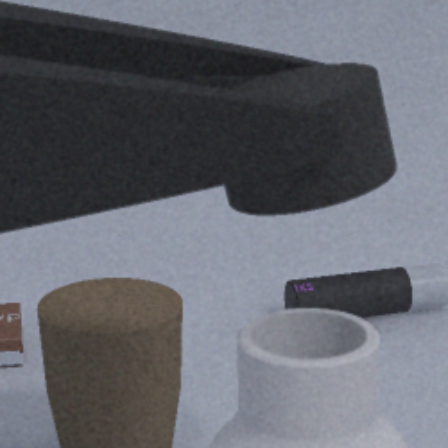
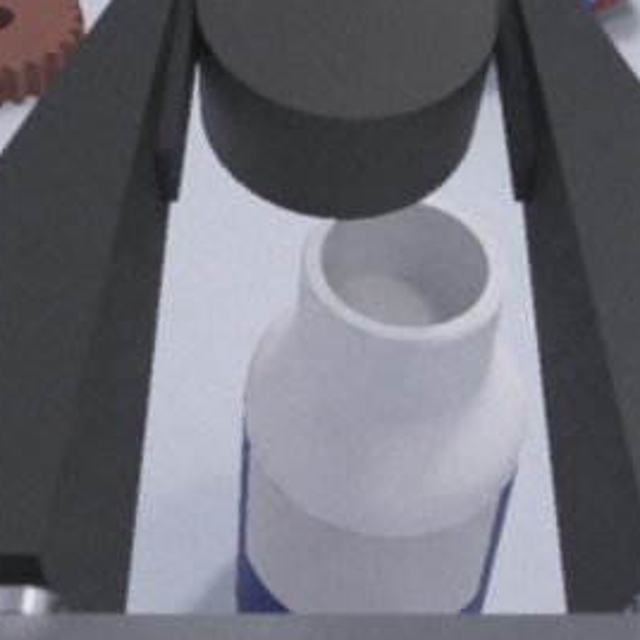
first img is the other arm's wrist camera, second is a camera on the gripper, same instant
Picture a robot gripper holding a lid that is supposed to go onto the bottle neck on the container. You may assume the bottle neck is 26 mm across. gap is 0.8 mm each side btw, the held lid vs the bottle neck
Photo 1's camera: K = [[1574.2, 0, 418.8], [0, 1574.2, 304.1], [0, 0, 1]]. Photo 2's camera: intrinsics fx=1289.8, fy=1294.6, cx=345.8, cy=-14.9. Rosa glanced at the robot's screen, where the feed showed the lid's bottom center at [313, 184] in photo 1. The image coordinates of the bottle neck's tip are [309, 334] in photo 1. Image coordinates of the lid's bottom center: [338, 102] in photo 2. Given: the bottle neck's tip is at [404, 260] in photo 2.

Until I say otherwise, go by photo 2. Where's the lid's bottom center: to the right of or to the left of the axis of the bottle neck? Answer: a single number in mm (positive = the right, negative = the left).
-10
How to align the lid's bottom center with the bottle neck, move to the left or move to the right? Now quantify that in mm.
10 mm right
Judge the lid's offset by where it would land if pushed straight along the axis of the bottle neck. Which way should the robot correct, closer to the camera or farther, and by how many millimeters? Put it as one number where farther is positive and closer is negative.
+1 mm
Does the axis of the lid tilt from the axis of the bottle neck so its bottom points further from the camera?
yes
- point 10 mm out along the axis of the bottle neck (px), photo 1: [309, 283]
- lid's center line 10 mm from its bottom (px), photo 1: [301, 132]
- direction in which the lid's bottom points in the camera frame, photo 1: [0.19, 0.91, 0.37]
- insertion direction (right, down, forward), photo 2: [-0.07, 0.82, 0.57]
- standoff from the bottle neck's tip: 25 mm
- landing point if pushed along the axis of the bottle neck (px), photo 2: [324, 259]
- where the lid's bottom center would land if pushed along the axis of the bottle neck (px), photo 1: [312, 313]
